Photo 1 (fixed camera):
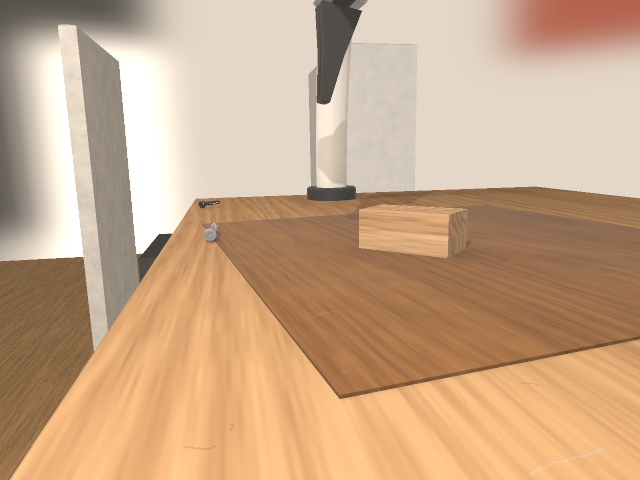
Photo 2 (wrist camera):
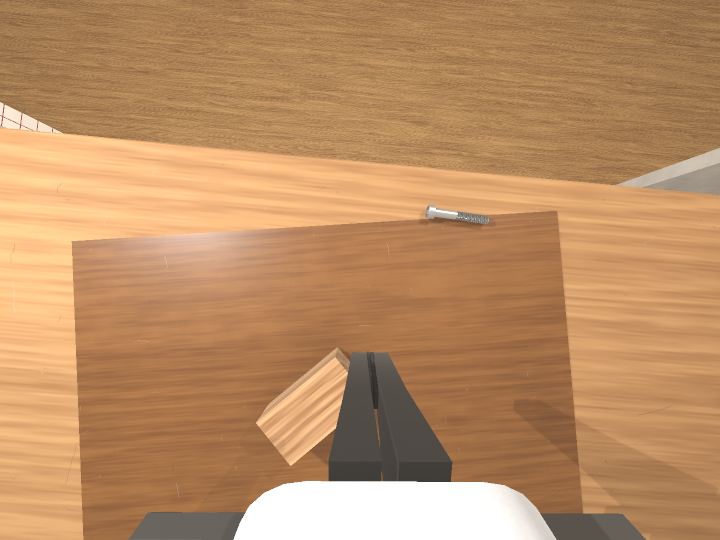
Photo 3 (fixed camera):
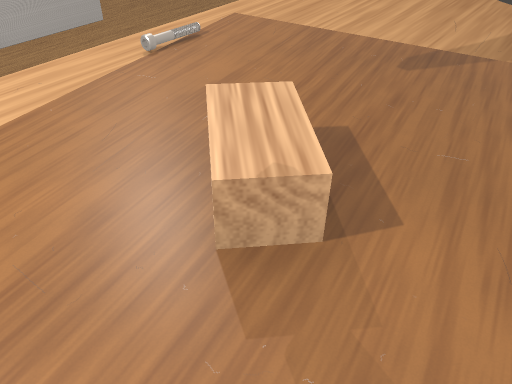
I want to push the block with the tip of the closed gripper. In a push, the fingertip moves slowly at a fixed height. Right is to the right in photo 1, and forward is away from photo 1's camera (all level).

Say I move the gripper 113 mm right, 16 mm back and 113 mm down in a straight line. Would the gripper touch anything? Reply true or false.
true
